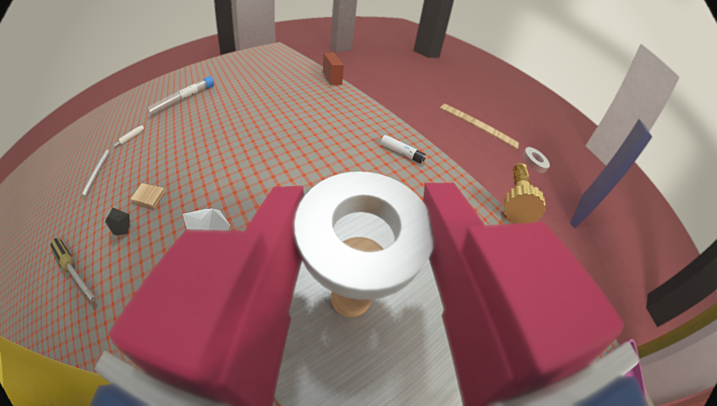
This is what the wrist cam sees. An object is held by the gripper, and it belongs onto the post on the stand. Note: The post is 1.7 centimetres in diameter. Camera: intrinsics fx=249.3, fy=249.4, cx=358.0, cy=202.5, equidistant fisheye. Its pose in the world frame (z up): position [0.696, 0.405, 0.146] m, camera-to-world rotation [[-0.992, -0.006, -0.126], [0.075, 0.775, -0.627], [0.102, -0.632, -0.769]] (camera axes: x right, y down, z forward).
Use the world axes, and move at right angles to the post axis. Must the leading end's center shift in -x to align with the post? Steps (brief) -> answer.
Move right ≈ 0.9 mm, along [-0.96, 0.28, 0.00]
Move away from the camera ≈ -6.7 mm, along [-0.28, -0.96, 0.00]
x: 0.9 × -0.96 + -6.7 × -0.28 = 1.0 mm
So: no
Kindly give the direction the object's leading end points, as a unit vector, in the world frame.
[0.00, 0.00, -1.00]
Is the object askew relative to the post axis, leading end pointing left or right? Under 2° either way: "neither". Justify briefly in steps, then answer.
Leading end at [362, 238]
10 mm back along its center line: [367, 218]
If it were straight, that would be at [367, 218]
The difference has a component of 0.0 px left
At about 3.71 px/mm, that's 0.0 / 3.71 = 0.0 mm
Its top leans asin(0.0 / 10) = 0° that way
So: neither
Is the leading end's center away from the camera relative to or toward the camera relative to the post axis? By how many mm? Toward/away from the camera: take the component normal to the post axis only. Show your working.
Leading end at [362, 238], post at [361, 258]
Gap along the axis ≈ 0.2 mm
Pushed straight on, it lands at [362, 238]
Its miss has a component of 19.5 px away from the camera
Scale that way ≈ 2.93 px/mm
Offset = 19.5 / 2.93 = 6.7 mm
So: away, 6.7 mm
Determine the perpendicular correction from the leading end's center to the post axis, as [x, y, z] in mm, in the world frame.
[1.0, 6.6, 0.0]
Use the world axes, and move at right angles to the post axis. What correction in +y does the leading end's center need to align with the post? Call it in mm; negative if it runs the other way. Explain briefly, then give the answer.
Move right ≈ 0.9 mm, along [-0.96, 0.28, 0.00]
Move away from the camera ≈ -6.7 mm, along [-0.28, -0.96, 0.00]
y: 0.9 × 0.28 + -6.7 × -0.96 = 6.7 mm
So: 6.7
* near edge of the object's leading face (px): [348, 297]
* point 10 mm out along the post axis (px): [365, 240]
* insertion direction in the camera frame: [-0.10, 0.63, 0.77]
